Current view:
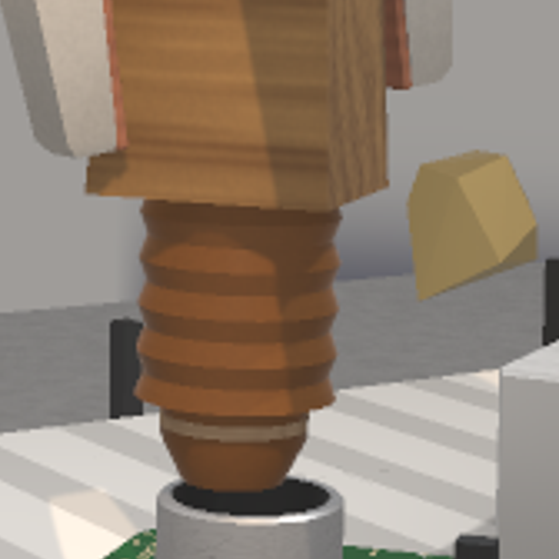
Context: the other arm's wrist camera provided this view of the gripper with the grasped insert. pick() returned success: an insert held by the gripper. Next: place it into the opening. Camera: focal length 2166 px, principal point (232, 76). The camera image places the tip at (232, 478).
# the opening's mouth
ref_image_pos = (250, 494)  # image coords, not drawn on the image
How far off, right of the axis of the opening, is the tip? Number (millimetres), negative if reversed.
-2.1
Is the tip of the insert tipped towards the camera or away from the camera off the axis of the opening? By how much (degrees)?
0.4 degrees towards
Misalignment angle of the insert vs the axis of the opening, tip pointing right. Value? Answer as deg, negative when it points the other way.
-0.9
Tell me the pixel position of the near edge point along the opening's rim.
(250, 516)
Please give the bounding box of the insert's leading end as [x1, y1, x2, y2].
[180, 466, 283, 491]
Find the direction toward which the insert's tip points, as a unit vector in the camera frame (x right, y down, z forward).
[-0.03, 1.00, 0.06]
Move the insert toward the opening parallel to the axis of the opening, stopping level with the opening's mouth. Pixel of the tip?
(231, 493)
